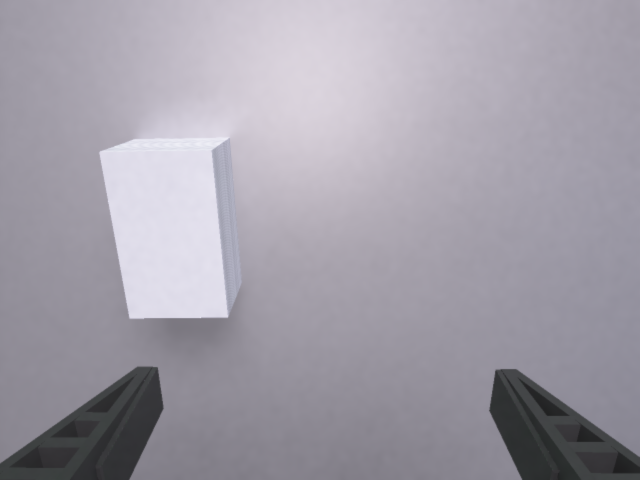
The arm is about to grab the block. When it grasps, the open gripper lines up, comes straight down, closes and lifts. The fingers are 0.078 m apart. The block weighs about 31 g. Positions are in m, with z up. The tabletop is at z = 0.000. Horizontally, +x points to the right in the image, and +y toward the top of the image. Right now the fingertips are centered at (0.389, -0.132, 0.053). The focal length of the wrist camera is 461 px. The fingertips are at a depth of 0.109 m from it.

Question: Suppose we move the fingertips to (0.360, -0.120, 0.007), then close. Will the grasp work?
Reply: Yes.

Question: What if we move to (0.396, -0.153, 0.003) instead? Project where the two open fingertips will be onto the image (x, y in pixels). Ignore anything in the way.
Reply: (233, 344) and (454, 345)

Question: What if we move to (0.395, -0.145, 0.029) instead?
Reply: (213, 372) and (478, 374)
